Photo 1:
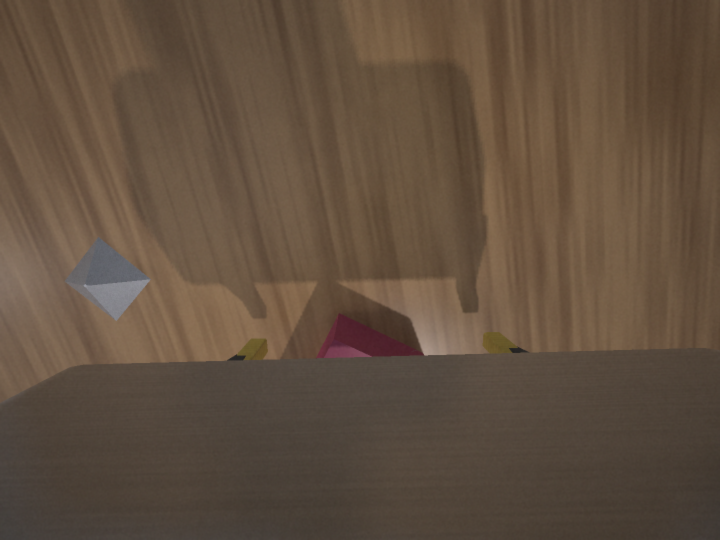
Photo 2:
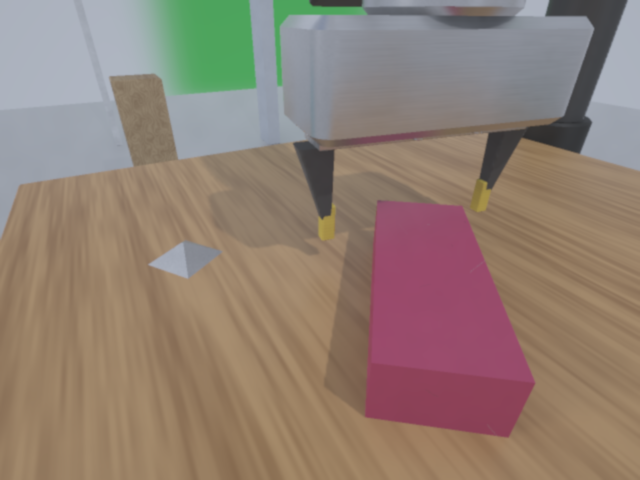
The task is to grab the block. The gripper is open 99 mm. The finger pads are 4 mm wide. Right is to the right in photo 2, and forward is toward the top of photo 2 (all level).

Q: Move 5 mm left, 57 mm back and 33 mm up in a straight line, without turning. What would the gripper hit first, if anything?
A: Nothing
